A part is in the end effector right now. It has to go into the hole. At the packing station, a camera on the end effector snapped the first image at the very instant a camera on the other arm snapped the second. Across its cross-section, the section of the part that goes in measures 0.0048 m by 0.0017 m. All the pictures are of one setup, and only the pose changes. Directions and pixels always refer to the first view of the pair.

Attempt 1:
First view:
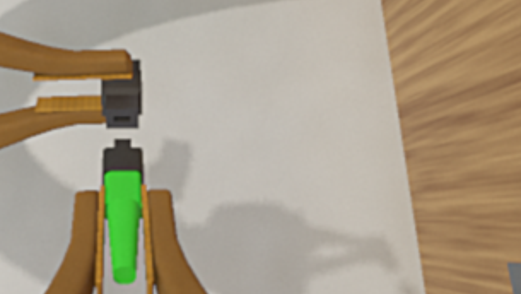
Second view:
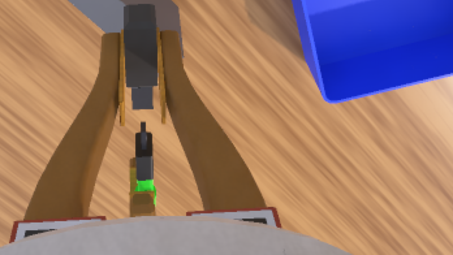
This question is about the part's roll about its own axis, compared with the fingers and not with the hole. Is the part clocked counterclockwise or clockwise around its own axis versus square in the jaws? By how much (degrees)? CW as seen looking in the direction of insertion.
0 deg
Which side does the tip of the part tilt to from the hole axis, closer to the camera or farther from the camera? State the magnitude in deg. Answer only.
0 deg
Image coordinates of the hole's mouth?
(122, 119)
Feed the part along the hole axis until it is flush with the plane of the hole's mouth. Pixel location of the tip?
(122, 119)
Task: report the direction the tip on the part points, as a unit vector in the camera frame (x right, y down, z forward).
[-0.02, -0.41, 0.91]

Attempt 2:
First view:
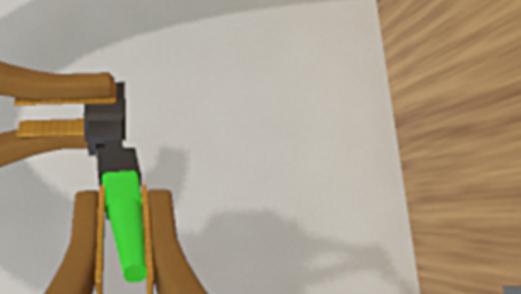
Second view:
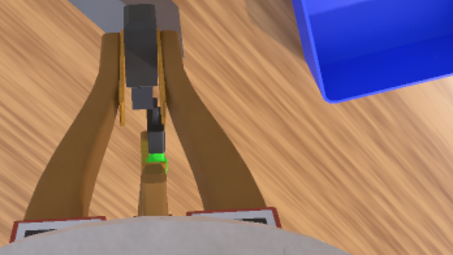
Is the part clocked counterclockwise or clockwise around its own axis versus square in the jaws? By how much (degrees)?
0 deg
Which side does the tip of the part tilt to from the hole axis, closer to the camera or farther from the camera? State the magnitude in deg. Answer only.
1 deg farther
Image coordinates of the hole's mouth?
(104, 146)
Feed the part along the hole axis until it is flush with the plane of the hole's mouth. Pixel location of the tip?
(113, 133)
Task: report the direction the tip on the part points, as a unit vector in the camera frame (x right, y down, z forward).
[-0.11, -0.40, 0.91]

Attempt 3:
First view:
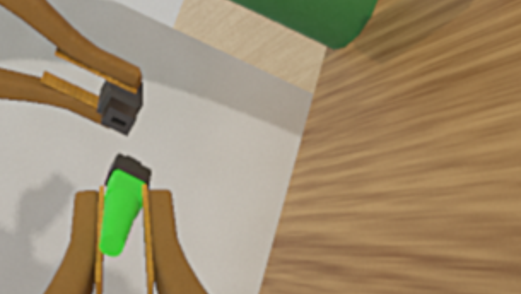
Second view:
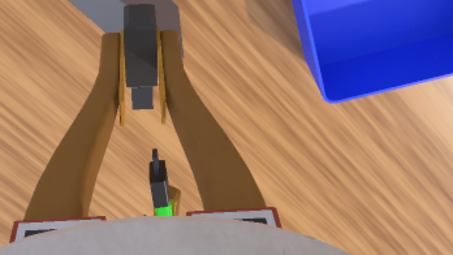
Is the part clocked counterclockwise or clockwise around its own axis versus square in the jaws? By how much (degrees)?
27 deg clockwise
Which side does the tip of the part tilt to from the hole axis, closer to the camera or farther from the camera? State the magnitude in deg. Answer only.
9 deg farther
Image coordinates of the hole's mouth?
(118, 122)
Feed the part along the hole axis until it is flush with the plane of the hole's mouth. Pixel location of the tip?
(134, 117)
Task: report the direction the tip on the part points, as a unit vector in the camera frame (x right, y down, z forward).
[0.09, -0.17, 0.98]

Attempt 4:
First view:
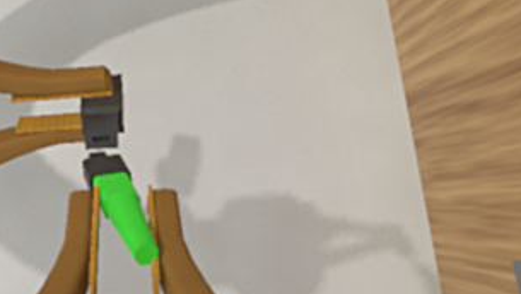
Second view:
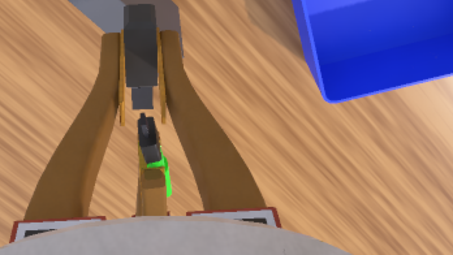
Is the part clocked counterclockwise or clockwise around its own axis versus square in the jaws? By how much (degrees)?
1 deg counterclockwise
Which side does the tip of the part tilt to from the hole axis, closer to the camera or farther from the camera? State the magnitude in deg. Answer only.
11 deg farther
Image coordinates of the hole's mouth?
(101, 139)
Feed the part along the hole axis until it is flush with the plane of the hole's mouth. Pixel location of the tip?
(97, 139)
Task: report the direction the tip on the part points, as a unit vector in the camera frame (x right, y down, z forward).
[-0.25, -0.25, 0.93]

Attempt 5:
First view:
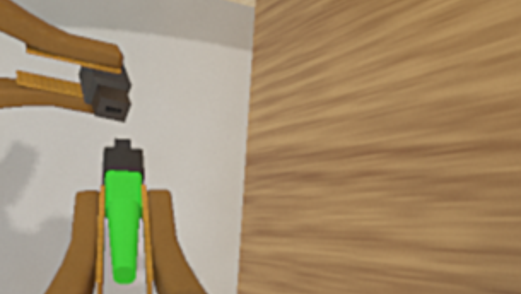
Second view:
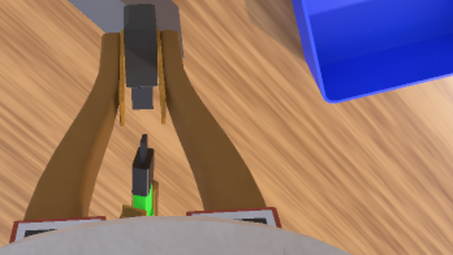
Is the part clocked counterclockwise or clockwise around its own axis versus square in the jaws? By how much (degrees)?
6 deg clockwise
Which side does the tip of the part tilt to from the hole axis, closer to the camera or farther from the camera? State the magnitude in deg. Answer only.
3 deg farther
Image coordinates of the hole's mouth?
(113, 110)
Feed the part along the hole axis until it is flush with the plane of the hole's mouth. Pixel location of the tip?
(113, 110)
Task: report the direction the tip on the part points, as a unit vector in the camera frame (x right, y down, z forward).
[-0.02, -0.41, 0.91]

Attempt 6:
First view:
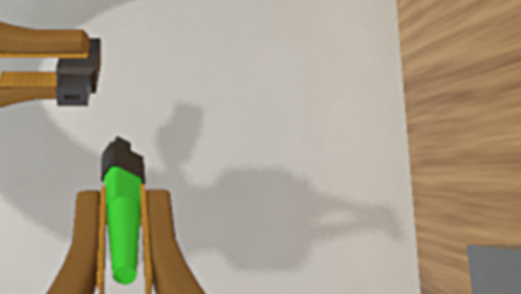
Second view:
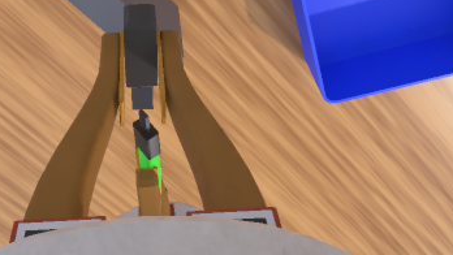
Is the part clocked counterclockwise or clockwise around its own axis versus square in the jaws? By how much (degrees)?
32 deg clockwise
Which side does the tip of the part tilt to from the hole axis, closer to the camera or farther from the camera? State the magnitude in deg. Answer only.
5 deg farther
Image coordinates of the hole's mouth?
(71, 97)
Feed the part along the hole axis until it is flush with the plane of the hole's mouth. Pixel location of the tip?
(126, 97)
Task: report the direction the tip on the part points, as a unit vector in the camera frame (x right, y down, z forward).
[-0.02, -0.41, 0.91]
